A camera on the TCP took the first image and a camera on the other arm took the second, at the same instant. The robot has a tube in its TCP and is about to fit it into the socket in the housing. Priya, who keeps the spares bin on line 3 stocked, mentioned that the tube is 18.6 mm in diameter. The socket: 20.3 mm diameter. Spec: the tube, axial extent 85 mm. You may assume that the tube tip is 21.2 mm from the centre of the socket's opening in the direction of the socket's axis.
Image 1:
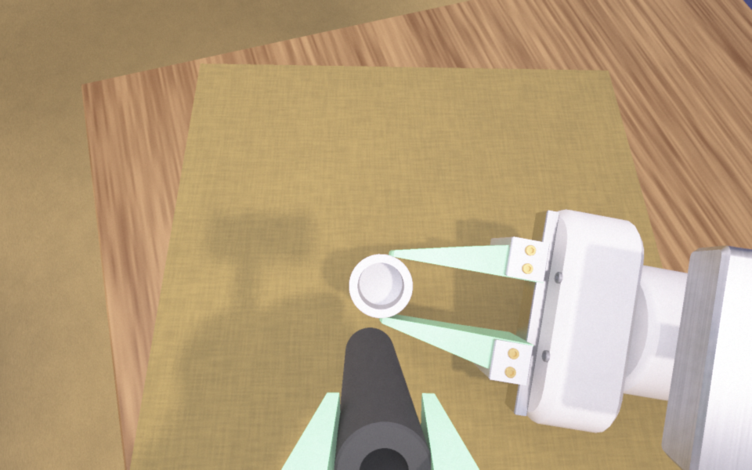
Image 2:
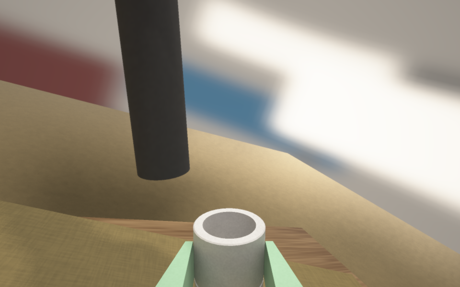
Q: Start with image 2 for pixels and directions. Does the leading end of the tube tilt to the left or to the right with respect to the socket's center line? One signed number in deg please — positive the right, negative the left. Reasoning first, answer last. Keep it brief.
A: Leading end at (164, 170)
50 mm back along its center line: (149, 20)
If it were straight, that would be at (157, 22)
The difference has a component of 6.8 px to the left
At about 3.24 px/mm, that's 6.8 / 3.24 = 2.1 mm
Its rear end leans asin(2.1 / 50) = 2° that way, so its leading end points to the right
Answer: 2
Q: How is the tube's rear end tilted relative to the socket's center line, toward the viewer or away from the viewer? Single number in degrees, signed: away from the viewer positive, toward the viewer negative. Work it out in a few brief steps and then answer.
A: Leading end at (164, 170)
50 mm back along its center line: (149, 20)
If it were straight, that would be at (157, 22)
The difference has a component of 2.5 px toward the viewer
At about 0.86 px/mm, that's 2.5 / 0.86 = 2.9 mm
Its rear end leans asin(2.9 / 50) = 3° that way, so its leading end points away from the viewer
Answer: -3
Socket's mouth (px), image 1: (380, 286)
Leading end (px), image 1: (369, 352)
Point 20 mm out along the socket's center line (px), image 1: (380, 289)
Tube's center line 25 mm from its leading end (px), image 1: (372, 372)
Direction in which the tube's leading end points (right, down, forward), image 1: [-0.04, 0.00, 1.00]
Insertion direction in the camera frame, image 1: [0.01, 0.05, 1.00]
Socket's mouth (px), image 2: (229, 223)
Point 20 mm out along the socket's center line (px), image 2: (229, 173)
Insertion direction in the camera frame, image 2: [-0.01, 0.98, 0.21]
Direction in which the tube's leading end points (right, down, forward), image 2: [0.03, 0.96, 0.27]
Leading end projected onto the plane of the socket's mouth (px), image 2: (166, 223)
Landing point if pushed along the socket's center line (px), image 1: (371, 341)
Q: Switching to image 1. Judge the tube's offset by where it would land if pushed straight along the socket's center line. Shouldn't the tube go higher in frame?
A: Yes
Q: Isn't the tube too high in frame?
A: No
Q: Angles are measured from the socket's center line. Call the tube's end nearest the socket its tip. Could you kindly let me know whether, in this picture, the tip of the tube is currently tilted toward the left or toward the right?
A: The tip is tilted toward the left.
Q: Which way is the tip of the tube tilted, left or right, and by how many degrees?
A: Left, 3 degrees
